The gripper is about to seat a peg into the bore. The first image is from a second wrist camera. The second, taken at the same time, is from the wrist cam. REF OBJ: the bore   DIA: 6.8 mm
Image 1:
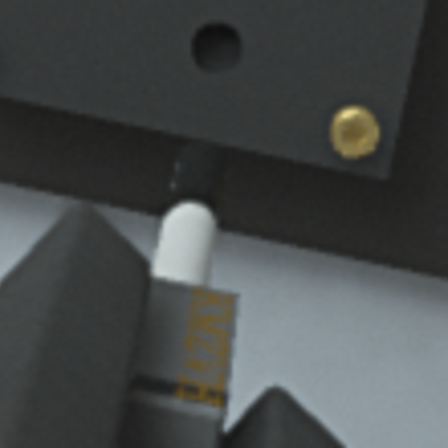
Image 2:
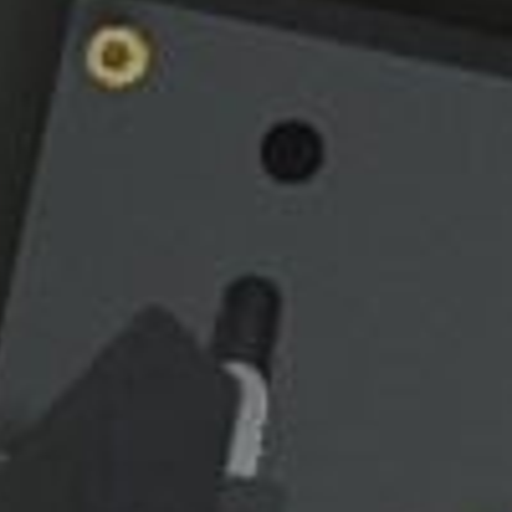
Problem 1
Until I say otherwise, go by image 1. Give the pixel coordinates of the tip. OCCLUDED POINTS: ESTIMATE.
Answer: (201,164)
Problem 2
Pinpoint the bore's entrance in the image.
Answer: (216,47)
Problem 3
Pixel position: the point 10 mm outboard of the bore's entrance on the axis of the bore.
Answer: (211,77)
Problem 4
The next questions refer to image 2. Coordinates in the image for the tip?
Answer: (251,305)
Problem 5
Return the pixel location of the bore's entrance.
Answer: (292,152)
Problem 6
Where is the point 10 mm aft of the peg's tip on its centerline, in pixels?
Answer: (238,366)
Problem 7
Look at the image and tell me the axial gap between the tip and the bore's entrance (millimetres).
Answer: 34
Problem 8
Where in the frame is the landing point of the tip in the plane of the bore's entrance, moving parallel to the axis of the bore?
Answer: (286,151)
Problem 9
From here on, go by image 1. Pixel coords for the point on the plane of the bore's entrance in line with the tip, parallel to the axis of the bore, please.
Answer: (221,48)
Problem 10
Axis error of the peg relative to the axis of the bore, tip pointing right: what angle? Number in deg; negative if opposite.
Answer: 0.2
